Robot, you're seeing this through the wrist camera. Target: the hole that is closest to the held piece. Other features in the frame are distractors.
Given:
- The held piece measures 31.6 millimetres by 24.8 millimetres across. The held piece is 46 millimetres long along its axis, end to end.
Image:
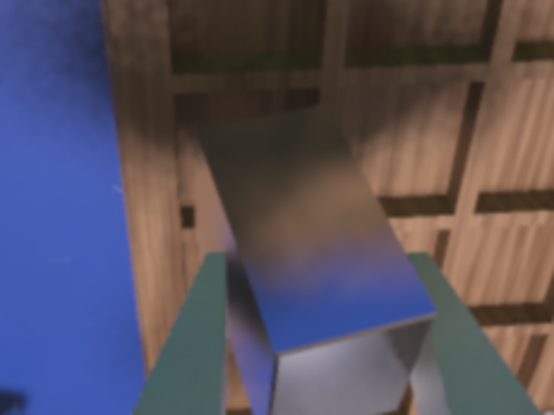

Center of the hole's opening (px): (246, 162)
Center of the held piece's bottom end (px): (256, 173)
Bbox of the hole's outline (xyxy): [172, 87, 320, 229]
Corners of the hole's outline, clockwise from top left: (172, 93), (320, 87), (310, 222), (181, 229)
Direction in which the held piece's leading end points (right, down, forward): [-0.29, -0.72, 0.63]
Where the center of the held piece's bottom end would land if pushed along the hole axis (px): (253, 145)

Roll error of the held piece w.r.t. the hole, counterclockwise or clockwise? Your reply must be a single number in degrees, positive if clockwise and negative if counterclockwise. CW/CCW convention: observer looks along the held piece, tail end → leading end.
0.0

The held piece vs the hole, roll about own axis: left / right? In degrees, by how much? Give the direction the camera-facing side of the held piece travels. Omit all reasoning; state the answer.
0.0°

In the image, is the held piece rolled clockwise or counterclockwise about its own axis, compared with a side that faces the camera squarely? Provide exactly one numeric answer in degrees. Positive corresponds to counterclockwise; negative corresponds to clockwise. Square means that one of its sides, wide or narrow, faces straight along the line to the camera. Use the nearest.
-17.2

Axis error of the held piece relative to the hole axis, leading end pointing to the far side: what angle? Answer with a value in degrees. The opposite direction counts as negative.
-11.2

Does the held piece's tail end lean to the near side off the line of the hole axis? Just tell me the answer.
No

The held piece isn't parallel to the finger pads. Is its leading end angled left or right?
Left

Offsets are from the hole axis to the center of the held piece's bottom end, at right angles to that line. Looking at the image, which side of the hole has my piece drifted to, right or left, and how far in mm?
Right, 1.8 mm

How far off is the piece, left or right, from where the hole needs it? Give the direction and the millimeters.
1.8 mm right

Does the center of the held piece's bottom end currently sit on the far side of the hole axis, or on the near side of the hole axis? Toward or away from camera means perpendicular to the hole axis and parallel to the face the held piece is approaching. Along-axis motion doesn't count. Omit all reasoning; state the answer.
Near side

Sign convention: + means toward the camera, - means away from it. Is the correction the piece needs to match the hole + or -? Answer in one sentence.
The correction is -.

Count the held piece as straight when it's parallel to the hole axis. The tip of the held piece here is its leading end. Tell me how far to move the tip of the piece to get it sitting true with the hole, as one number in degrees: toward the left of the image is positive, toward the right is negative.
-11.4°

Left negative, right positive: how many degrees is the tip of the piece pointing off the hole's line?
-11.4°
